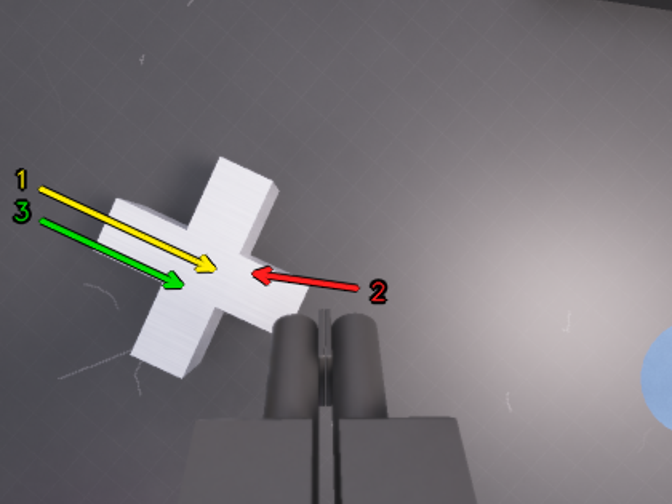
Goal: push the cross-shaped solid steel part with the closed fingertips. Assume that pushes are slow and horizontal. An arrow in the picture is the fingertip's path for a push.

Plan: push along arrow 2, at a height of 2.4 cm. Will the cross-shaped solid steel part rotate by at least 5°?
No.
